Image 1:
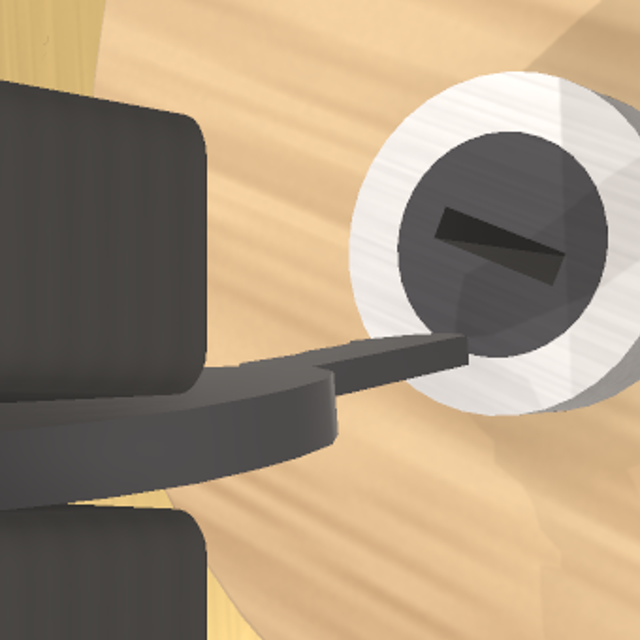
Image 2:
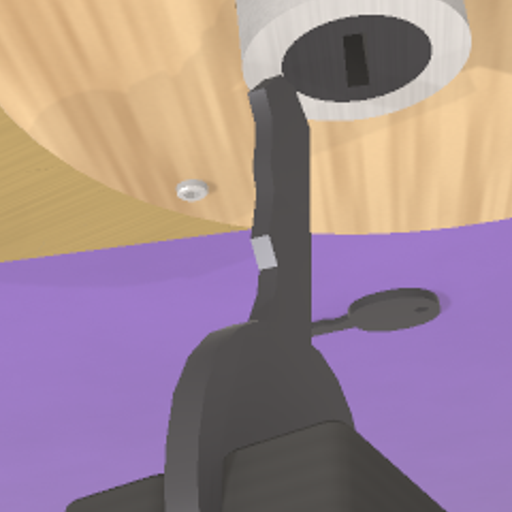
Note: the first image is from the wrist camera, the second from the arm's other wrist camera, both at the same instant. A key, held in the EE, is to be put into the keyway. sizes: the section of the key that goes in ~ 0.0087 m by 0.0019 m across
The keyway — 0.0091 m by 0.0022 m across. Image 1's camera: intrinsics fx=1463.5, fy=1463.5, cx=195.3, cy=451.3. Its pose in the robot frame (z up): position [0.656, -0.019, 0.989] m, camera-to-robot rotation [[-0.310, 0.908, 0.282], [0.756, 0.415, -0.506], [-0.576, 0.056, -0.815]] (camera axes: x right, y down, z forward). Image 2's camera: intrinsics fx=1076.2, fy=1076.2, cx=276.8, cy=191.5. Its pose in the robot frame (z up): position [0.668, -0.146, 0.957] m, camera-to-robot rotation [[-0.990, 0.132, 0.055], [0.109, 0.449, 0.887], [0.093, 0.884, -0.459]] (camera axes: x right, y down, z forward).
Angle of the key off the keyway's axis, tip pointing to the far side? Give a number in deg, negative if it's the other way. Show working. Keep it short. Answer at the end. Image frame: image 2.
If it were straight, the key would be seen about 57° from end-on
It's seen about 58° from end-on
Its tail end leans 58 - 57 = 1° to the far side, so its tip points to the near side
Final answer: -1
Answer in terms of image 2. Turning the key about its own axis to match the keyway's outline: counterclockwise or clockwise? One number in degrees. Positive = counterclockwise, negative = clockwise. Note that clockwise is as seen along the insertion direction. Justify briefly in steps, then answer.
Across its tip, its midline runs from (270,86) to (287,80)
Matched to the keyway, that would run from (269,84) to (288,82)
So it's rolled about 25° counterclockwise
Final answer: -25
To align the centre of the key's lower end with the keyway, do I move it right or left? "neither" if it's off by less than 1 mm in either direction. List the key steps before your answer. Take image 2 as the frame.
Tip at (279,83), keyway at (356,60)
Gap along the axis ≈ 2.1 mm
Pushed straight in, it lands at (277,65)
Its miss has a component of 79.5 px left
Scale that way ≈ 10.32 px/mm
Offset = 79.5 / 10.32 = 7.7 mm
Final answer: right
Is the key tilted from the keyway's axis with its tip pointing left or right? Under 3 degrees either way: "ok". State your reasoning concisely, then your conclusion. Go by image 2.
Tip at (279,83)
30 mm back along its center line: (277,389)
If it were straight, that would be at (312,385)
The difference has a component of 36.4 px left
At about 11.97 px/mm, that's 36.4 / 11.97 = 3.0 mm
Its tail end leans asin(3.0 / 30) = 6° that way, so its tip points right
Final answer: right
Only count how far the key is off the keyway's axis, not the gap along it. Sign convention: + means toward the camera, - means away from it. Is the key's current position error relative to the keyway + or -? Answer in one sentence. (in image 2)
The error is +.
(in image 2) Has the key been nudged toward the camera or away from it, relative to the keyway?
Toward it
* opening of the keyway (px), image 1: (498,245)
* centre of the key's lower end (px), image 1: (428,347)
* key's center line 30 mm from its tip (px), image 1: (147,406)
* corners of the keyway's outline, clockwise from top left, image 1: (446,206), (566,253), (552,286), (434,237)
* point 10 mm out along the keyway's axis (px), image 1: (430,235)
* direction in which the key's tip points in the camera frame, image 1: [0.59, -0.15, 0.79]
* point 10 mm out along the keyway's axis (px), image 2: (370,149)
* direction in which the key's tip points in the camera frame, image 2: [0.01, -0.90, 0.44]
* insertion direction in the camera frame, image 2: [-0.09, -0.88, 0.46]
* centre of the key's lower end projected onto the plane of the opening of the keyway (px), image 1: (442,347)
